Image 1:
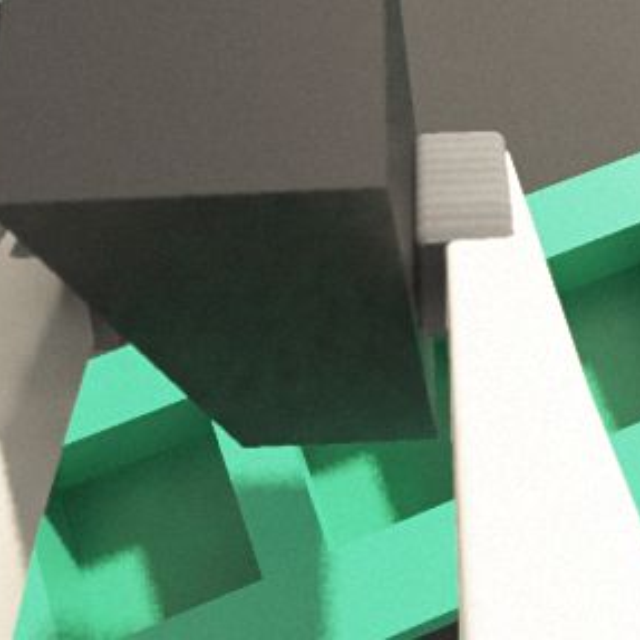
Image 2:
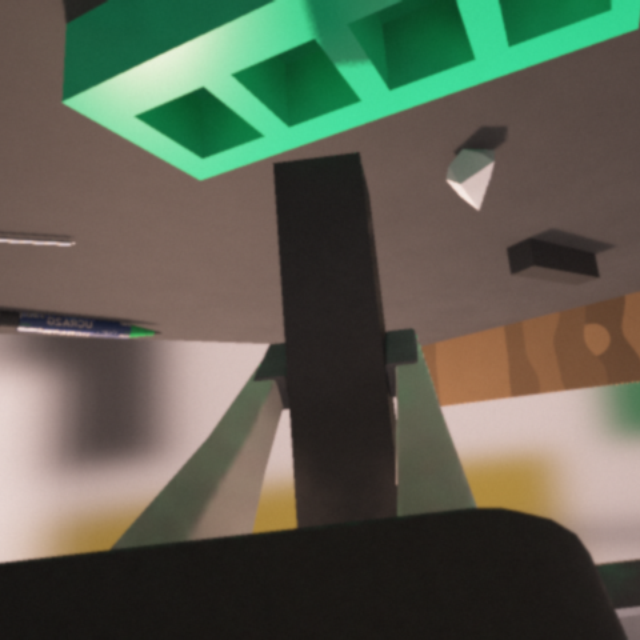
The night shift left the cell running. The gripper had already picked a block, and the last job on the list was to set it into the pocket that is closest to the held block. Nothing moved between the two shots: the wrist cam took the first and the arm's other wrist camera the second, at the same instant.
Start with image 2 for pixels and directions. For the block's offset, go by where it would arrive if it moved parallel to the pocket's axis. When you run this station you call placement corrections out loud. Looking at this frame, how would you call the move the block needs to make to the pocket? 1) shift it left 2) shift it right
1

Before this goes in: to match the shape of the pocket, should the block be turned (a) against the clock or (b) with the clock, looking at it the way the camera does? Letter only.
a

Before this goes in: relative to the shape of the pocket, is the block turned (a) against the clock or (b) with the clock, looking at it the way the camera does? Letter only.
b

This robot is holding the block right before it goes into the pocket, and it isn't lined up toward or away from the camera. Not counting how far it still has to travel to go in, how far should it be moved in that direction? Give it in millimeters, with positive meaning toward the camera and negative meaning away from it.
+2 mm

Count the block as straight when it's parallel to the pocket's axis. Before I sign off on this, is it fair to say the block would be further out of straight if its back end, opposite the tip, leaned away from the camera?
No

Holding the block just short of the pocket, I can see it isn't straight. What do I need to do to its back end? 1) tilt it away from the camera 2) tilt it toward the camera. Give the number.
1

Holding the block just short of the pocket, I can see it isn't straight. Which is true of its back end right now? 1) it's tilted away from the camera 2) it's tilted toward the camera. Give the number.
2
